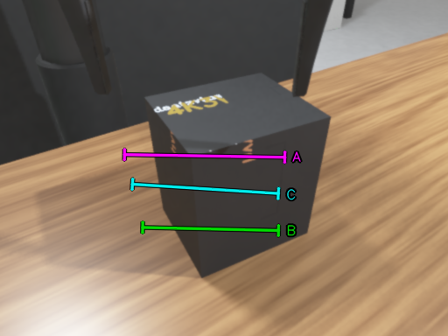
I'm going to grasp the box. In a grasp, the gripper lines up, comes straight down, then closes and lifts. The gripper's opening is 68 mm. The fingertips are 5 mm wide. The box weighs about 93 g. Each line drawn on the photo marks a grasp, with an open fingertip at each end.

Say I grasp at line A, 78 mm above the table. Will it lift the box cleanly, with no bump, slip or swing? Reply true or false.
false
